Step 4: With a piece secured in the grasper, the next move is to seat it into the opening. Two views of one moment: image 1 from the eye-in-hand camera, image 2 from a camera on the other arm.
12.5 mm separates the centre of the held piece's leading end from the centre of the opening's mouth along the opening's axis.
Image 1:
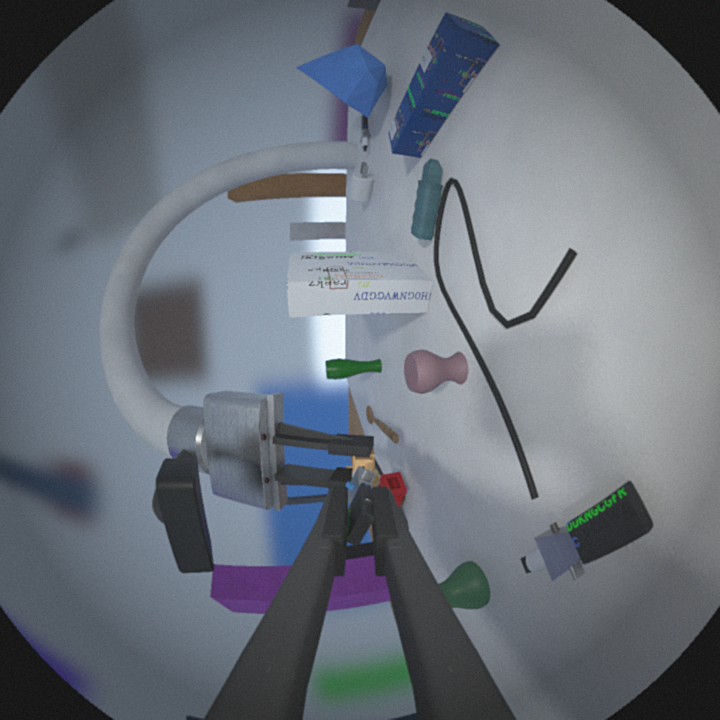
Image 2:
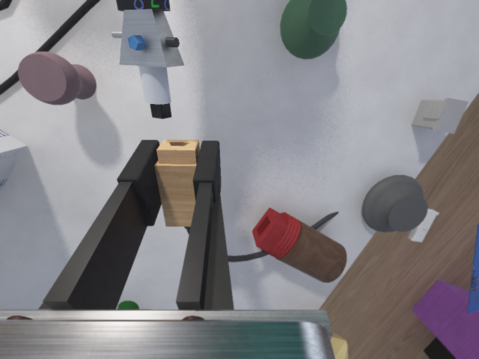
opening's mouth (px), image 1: (363, 471)
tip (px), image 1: (359, 471)
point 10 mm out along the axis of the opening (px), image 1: (364, 477)
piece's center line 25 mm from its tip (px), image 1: (359, 489)
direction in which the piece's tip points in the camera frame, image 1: [-0.01, 0.00, 1.00]
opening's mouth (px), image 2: (178, 144)
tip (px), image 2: (160, 117)
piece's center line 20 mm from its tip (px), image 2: (151, 60)
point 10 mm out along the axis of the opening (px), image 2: (176, 121)
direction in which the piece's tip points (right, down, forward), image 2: [-0.02, 0.86, 0.50]
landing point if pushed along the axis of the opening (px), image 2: (165, 146)
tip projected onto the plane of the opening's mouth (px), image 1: (359, 463)
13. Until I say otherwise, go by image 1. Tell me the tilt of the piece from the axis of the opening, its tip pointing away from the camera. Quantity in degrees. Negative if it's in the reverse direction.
0
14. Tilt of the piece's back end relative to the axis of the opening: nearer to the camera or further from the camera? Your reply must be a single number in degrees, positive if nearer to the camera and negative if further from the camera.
0
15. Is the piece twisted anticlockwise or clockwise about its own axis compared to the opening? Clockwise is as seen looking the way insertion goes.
clockwise
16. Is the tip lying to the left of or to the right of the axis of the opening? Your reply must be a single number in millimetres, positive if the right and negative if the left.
-2.7
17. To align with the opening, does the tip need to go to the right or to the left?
right
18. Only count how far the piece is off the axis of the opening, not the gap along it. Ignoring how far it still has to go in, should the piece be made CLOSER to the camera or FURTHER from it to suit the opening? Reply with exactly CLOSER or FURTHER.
FURTHER
